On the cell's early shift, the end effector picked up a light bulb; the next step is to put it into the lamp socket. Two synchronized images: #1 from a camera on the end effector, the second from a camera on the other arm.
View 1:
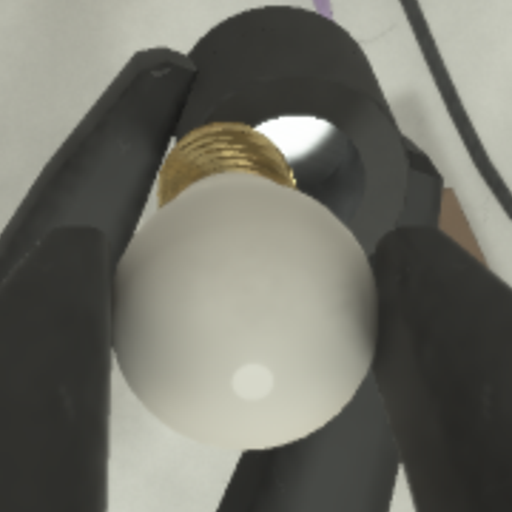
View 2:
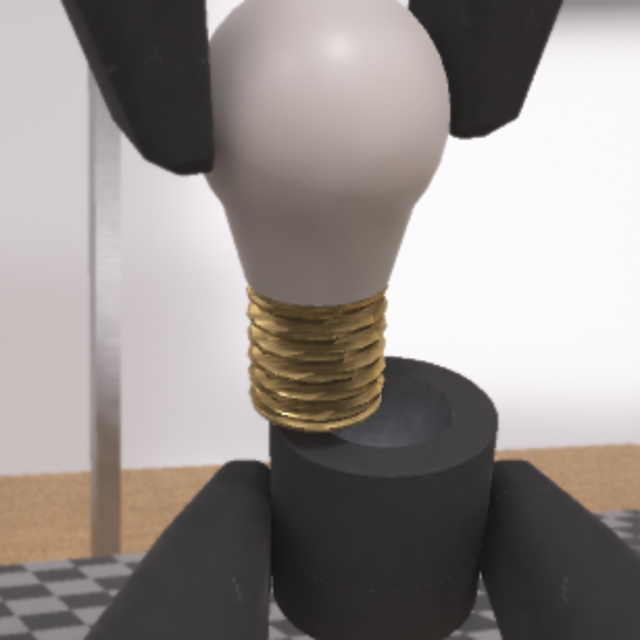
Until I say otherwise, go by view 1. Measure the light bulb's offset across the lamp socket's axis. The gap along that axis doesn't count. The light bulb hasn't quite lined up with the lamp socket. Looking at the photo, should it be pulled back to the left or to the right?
It should be pulled back to the right.

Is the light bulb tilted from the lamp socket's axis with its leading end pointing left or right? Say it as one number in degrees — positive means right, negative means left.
0

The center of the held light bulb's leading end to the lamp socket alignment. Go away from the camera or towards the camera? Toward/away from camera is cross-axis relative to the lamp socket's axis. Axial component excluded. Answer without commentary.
Away

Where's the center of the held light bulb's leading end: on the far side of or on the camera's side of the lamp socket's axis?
Camera's side

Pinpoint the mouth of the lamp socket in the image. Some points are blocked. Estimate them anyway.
(294, 183)

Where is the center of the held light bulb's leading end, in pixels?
(225, 183)

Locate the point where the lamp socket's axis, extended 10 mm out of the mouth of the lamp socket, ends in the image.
(303, 223)

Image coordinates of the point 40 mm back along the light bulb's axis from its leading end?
(252, 381)

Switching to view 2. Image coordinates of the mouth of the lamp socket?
(383, 408)

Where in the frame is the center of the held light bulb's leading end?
(316, 399)

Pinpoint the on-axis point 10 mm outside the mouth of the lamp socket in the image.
(387, 322)

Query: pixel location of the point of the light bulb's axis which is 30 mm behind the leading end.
(319, 102)

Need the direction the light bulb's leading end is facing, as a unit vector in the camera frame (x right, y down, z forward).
[0.00, 0.81, 0.59]

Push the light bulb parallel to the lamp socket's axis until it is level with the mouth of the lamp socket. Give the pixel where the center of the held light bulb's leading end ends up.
(315, 417)

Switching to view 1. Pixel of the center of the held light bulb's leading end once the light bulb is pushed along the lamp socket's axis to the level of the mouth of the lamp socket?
(223, 175)
